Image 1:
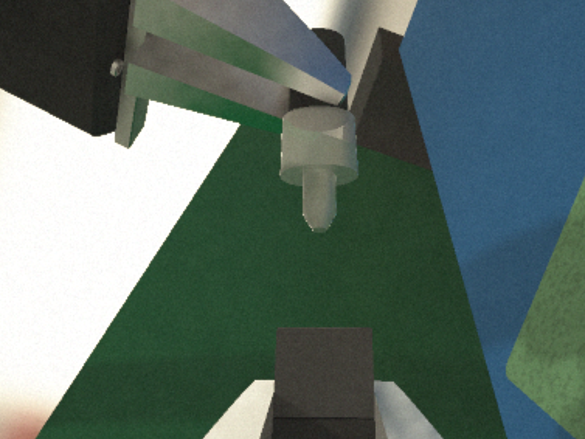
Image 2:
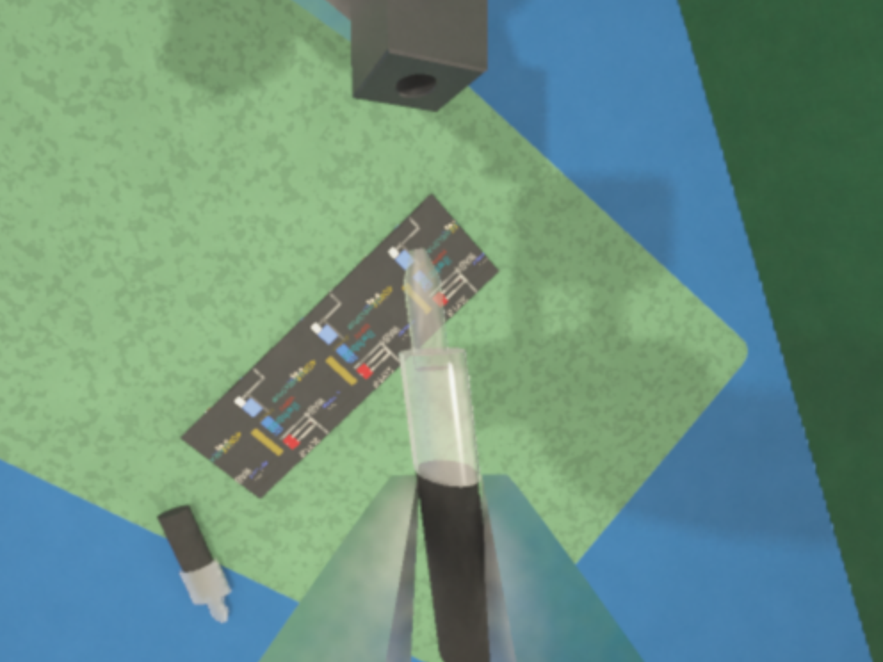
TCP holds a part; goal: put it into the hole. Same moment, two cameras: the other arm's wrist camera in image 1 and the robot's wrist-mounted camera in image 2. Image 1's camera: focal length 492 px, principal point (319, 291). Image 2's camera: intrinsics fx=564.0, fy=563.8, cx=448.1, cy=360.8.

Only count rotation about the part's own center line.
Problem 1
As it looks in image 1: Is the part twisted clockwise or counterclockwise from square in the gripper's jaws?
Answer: Counterclockwise
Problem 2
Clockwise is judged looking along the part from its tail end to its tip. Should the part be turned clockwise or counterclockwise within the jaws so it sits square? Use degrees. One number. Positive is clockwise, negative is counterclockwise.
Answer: -26
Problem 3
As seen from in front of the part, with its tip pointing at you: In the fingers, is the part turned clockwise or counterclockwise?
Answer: Counterclockwise
